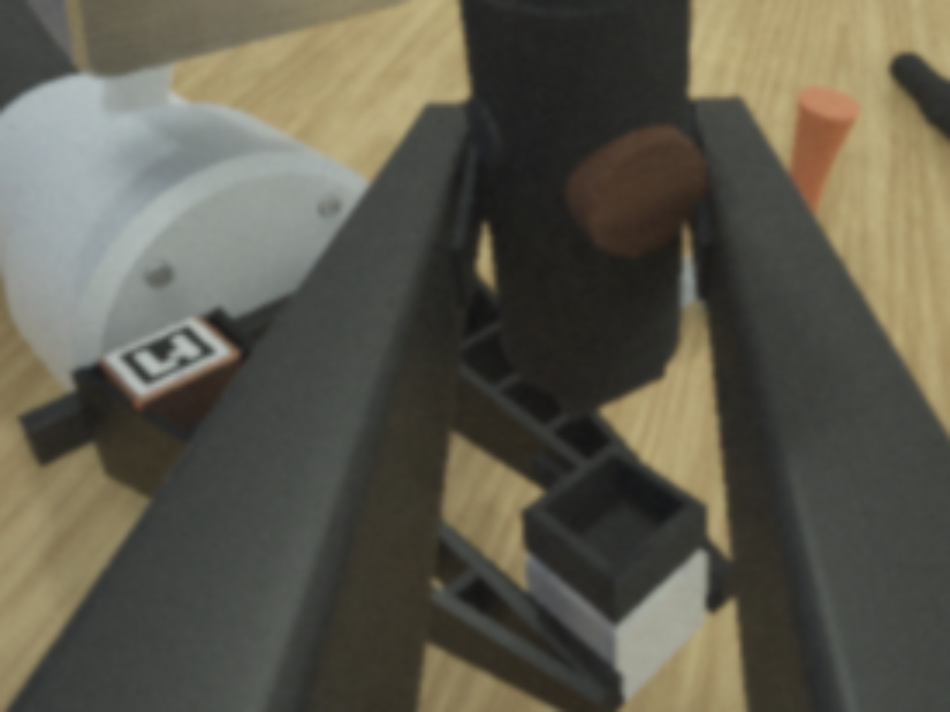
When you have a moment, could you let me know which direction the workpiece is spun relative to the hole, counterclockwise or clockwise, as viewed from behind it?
Clockwise
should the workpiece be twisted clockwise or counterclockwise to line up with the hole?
counterclockwise
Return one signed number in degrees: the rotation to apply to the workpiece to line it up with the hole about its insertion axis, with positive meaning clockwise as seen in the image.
-16
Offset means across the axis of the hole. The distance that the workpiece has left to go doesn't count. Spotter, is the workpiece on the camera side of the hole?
Yes
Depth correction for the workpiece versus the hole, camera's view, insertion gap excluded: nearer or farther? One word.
farther
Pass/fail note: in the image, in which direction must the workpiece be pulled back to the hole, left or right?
Right
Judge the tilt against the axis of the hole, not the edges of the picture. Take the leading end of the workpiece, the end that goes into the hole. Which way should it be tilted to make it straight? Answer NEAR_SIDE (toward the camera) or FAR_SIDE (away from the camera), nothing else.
NEAR_SIDE
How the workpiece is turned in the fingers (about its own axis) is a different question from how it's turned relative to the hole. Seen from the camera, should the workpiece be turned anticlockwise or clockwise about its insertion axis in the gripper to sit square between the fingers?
Clockwise
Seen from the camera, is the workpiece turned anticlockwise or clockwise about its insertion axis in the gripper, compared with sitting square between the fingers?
Anticlockwise
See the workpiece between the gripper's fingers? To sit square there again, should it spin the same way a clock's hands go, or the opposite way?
It should spin the same way as a clock's hands, by 29°.
